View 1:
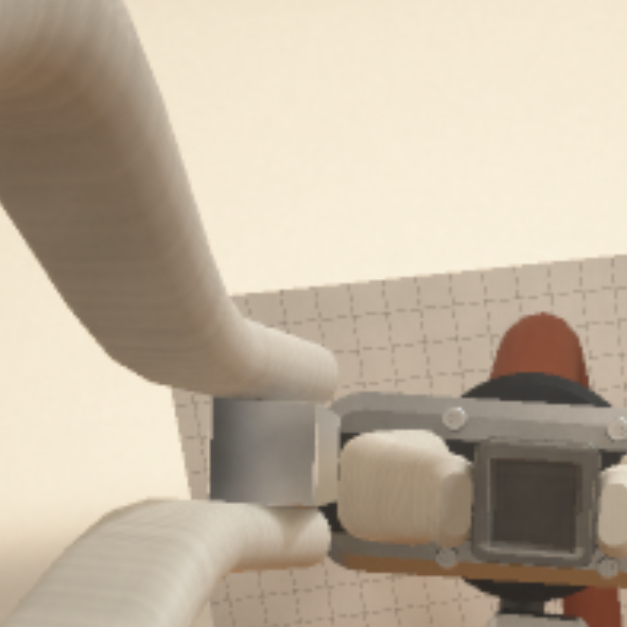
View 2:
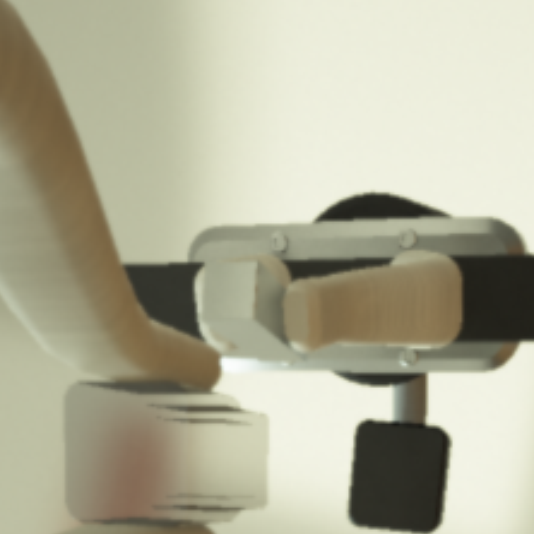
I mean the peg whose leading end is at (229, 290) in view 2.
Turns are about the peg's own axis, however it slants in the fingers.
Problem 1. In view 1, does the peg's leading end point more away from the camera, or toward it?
Away
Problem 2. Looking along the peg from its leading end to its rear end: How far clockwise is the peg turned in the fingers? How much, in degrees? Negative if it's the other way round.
0.3
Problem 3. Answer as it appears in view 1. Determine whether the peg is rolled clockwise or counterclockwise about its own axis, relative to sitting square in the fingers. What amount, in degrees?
Counterclockwise, 0.3°
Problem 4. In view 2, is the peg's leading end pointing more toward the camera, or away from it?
Toward
